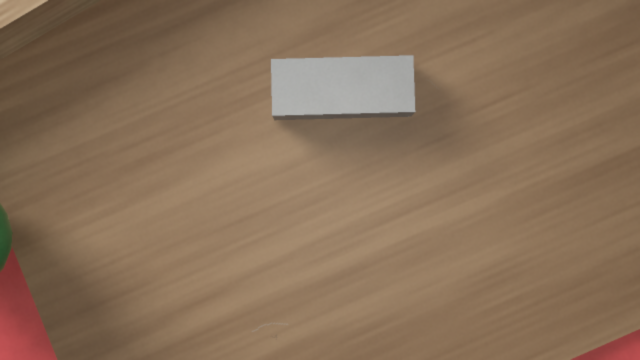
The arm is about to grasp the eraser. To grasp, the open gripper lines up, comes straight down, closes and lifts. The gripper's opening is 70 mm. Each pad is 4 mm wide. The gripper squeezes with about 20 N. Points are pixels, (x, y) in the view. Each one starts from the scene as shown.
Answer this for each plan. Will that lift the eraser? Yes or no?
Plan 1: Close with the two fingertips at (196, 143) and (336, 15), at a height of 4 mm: No
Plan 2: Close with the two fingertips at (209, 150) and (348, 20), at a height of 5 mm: No
